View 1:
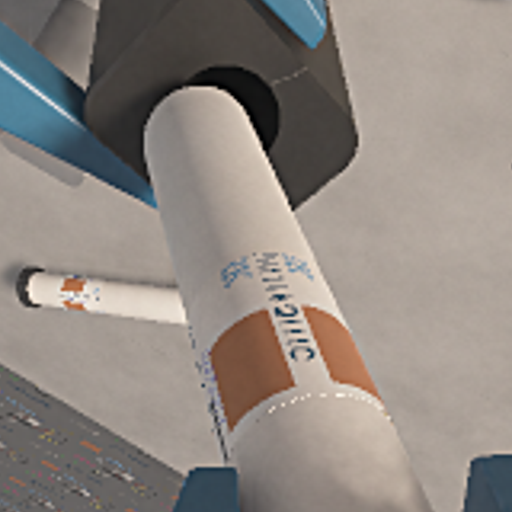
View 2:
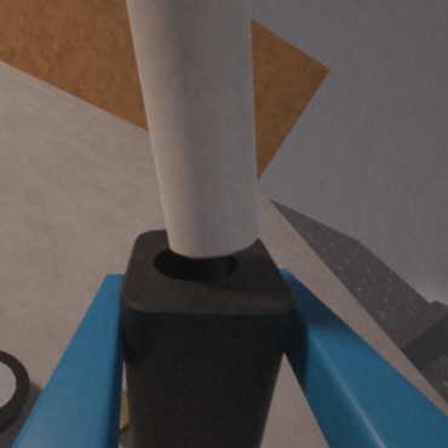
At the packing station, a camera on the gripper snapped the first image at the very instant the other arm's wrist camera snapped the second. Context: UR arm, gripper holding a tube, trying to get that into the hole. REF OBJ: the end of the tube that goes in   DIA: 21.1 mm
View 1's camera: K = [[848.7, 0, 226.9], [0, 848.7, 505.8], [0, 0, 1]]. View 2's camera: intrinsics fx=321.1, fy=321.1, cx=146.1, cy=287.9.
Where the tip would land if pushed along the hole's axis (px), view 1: (197, 121)
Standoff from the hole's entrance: 7.2 mm
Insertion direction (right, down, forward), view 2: [0.02, 0.87, 0.50]
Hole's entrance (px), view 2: (194, 261)
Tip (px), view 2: (213, 242)
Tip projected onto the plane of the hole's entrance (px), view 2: (211, 268)
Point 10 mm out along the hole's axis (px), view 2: (196, 225)

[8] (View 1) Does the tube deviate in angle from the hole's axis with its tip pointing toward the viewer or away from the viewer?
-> Away

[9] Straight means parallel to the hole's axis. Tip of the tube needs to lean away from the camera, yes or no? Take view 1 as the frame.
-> No
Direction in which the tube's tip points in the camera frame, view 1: [-0.17, -0.71, 0.68]
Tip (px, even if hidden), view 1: (197, 140)
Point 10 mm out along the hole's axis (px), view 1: (226, 148)
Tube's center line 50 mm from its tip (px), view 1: (246, 278)
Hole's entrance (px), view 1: (225, 121)
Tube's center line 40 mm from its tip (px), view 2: (190, 40)

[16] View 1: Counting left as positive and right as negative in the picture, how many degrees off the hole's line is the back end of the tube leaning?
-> -9°

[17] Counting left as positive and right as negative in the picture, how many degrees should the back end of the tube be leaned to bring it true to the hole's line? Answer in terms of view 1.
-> 9°

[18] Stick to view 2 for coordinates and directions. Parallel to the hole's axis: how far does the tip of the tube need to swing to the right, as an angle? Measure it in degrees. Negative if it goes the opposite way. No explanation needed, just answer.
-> -10

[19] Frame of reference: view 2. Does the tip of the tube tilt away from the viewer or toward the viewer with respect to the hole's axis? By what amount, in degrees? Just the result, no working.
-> Toward, 1 degree
